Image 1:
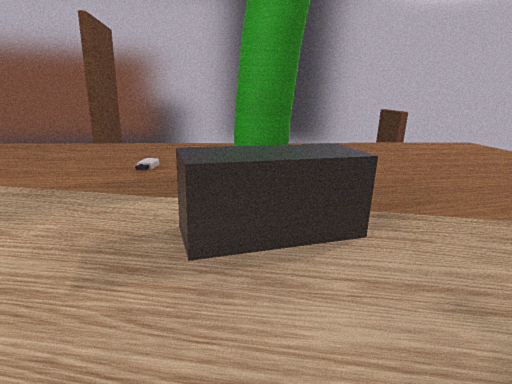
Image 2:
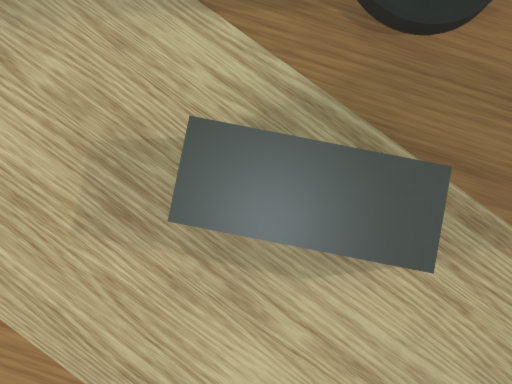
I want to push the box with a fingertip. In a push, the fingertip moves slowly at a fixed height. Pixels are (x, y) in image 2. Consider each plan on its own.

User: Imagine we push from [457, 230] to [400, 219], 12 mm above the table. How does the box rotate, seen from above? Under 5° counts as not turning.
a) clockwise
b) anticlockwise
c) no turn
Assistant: c

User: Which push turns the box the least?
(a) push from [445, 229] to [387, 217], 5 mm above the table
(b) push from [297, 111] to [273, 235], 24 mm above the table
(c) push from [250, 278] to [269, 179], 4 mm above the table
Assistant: (a)

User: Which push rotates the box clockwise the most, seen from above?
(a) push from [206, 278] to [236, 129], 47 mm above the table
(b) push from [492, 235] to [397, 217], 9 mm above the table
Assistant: (a)
